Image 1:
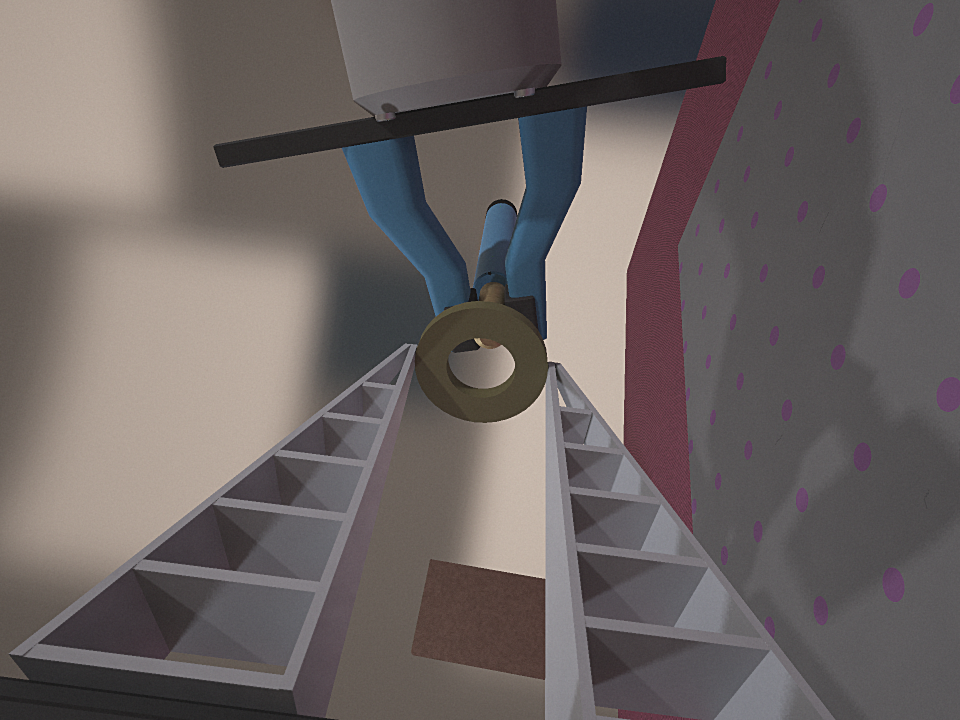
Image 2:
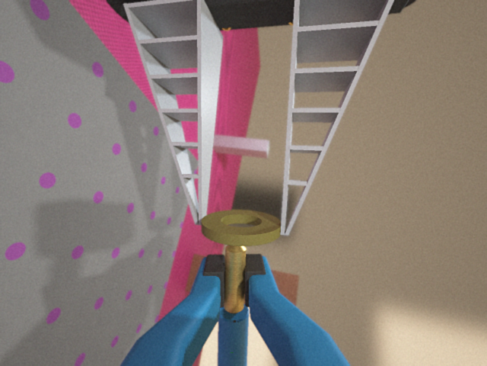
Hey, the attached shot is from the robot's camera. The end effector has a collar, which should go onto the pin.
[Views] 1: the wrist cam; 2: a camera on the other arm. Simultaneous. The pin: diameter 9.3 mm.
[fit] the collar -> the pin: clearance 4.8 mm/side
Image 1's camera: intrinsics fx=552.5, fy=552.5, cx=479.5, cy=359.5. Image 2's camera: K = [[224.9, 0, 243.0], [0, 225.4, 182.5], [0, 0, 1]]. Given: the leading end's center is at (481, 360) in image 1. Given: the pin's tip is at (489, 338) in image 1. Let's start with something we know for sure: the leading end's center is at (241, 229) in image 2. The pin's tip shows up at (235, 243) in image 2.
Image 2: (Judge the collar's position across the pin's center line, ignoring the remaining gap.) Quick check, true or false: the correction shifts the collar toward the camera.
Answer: True

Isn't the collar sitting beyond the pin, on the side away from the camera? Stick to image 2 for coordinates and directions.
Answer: Yes

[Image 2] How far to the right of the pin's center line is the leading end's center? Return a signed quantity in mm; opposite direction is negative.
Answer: 2.3

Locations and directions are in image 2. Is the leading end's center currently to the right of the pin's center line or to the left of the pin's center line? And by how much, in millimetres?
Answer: 2.3 mm right

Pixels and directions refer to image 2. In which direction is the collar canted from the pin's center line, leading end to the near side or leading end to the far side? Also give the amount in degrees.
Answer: 0.2 degrees to the far side
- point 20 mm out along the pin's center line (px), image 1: (485, 375)
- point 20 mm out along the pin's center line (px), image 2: (236, 200)
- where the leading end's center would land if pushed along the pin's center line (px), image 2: (240, 240)
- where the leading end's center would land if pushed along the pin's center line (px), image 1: (483, 351)
